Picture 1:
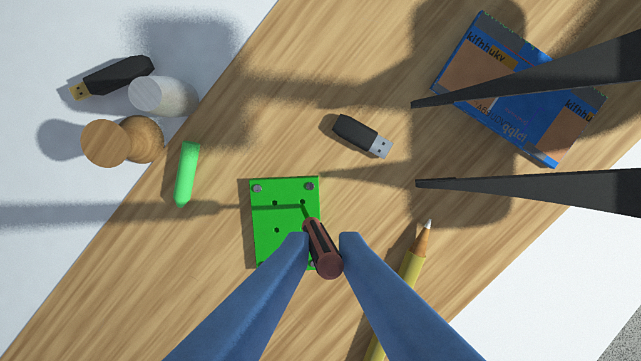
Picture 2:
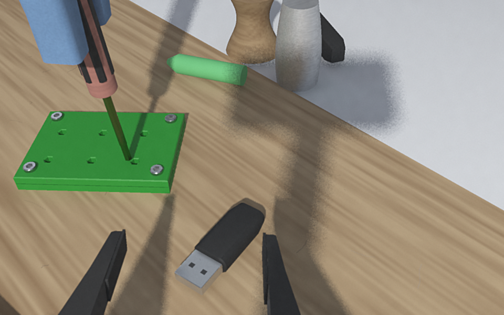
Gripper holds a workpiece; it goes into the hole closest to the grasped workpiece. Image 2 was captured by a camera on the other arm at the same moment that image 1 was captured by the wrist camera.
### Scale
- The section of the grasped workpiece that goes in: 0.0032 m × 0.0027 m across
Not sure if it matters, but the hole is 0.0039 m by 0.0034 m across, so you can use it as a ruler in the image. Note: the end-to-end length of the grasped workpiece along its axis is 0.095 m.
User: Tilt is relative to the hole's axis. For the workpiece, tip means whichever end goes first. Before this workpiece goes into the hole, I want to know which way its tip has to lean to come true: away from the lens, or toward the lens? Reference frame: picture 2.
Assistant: Toward the lens
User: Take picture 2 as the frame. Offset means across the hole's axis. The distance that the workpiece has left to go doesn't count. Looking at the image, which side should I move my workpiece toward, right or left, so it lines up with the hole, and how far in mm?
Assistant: Right, 2.5 mm
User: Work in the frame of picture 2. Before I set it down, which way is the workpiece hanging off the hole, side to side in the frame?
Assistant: Left
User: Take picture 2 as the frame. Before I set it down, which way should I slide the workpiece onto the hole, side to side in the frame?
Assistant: Right
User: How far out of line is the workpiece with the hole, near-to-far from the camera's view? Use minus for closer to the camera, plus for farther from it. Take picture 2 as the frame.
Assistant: +1.0 mm
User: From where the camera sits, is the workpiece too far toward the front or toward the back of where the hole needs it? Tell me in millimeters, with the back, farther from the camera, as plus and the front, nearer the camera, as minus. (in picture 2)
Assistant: +1.0 mm
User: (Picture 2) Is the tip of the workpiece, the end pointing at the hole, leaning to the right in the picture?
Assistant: Yes
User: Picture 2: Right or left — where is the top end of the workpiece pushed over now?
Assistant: It is pushed over to the left.
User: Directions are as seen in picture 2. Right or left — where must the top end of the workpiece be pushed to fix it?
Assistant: It must be pushed to the right.
